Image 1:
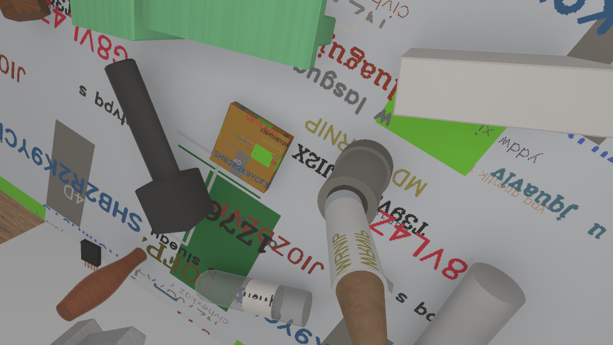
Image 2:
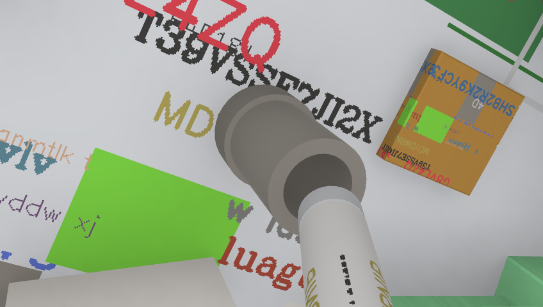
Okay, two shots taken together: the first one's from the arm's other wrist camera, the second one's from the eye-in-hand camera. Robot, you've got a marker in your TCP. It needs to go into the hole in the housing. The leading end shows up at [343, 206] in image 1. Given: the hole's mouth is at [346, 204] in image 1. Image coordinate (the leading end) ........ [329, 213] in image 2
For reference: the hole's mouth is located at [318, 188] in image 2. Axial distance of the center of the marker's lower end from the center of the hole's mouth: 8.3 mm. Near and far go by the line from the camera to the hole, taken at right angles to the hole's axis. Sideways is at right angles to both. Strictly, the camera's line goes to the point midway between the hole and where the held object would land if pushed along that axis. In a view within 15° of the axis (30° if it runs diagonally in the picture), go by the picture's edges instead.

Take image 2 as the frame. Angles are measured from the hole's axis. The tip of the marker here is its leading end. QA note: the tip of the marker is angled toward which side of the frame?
Right
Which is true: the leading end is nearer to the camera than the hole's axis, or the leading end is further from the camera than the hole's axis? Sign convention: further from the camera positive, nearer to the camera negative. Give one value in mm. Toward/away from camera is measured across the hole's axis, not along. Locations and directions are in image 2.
2.6
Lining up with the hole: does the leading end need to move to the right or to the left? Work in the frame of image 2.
right
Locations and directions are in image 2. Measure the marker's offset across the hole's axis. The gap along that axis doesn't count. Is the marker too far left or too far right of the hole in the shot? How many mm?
Left, 2.4 mm
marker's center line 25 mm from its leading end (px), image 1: [349, 236]
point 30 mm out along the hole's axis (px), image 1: [329, 238]
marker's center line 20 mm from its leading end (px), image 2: [338, 254]
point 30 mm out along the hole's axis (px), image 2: [369, 240]
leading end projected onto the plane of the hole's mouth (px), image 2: [317, 200]
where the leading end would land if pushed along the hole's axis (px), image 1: [347, 197]
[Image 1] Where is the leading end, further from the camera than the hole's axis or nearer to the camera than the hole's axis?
nearer
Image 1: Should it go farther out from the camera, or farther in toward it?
Farther out from the camera, 3.3 mm.
